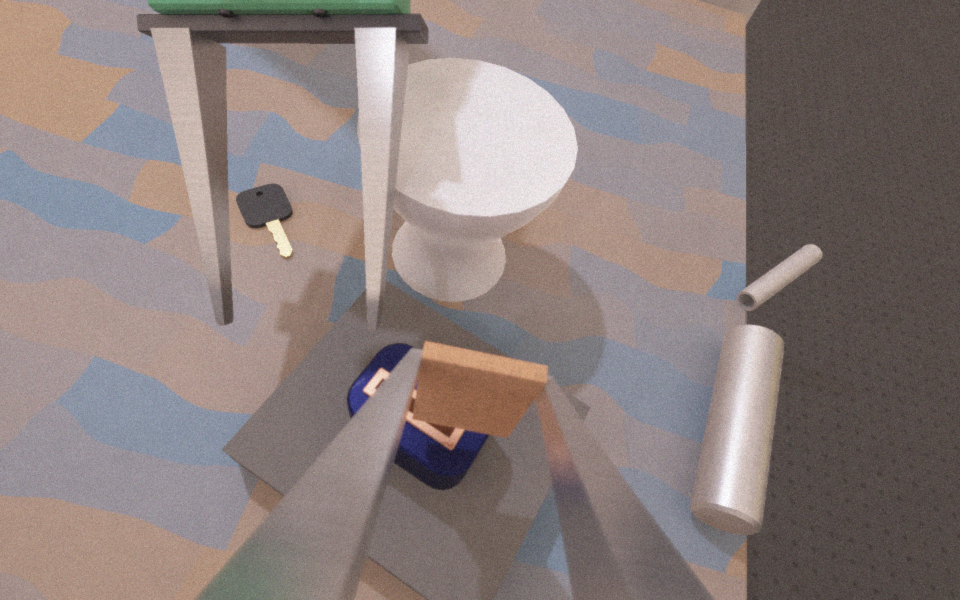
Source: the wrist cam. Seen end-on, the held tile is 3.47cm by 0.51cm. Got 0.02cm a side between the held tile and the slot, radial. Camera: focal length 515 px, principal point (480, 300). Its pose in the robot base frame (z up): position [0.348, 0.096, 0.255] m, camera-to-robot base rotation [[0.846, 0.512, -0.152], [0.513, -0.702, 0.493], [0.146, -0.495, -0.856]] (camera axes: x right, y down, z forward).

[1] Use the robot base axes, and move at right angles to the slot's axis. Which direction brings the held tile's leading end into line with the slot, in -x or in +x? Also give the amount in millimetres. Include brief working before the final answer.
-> Move right ≈ -17.9 mm, along [0.94, 0.34, 0.00]
Move away from the camera ≈ 5.9 mm, along [-0.34, 0.94, 0.00]
x: -17.9 × 0.94 + 5.9 × -0.34 = -18.8 mm
Answer: -x, 18.8 mm
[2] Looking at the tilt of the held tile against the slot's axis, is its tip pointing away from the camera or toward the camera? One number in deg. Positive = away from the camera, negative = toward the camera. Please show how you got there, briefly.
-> If it were straight, the held tile would be seen about 18° from end-on
It's seen about 19° from end-on
Its back end leans 19 - 18 = 1° away from the camera, so its tip points toward the camera
Answer: -1
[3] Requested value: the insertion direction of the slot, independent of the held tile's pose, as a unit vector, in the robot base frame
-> [0.00, 0.00, -1.00]
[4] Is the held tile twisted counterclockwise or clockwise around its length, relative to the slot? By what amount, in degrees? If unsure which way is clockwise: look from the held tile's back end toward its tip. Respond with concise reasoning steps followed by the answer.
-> Across its tip, its midline runs from (413, 412) to (508, 431)
Matched to the slot, that would run from (421, 396) to (502, 448)
So it's rolled about 23° counterclockwise
Answer: counterclockwise, 23 degrees
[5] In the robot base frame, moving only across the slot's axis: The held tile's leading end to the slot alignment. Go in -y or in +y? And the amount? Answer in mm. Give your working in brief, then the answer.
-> Move right ≈ -17.9 mm, along [0.94, 0.34, 0.00]
Move away from the camera ≈ 5.9 mm, along [-0.34, 0.94, 0.00]
y: -17.9 × 0.34 + 5.9 × 0.94 = -0.5 mm
Answer: -y, 0.5 mm
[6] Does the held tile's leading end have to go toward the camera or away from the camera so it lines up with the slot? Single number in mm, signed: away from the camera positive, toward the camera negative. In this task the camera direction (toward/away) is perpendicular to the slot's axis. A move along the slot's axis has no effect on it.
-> 5.9
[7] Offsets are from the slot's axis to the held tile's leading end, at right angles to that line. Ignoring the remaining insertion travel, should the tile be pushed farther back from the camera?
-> Yes.
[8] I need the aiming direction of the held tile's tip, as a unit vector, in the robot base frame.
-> [0.00, -0.02, -1.00]
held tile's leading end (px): (461, 422)
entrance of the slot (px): (415, 407)
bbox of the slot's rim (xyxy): [374, 377, 457, 438]
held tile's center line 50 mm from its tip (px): (483, 366)
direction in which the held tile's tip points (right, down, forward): [-0.16, 0.51, 0.85]
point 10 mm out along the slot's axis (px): (416, 398)
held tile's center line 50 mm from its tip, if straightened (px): (481, 369)
